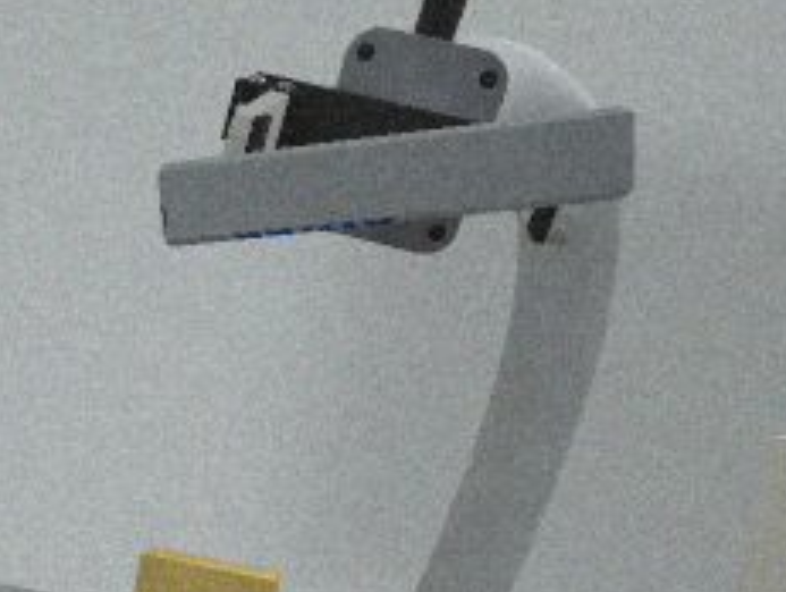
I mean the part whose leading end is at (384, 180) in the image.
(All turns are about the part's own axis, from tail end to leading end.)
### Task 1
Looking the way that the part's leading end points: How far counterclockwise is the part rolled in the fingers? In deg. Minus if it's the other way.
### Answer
-20
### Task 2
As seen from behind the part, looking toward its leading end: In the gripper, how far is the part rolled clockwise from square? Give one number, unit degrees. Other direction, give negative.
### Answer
20
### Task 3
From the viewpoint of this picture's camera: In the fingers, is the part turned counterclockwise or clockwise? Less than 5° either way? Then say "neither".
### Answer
Counterclockwise
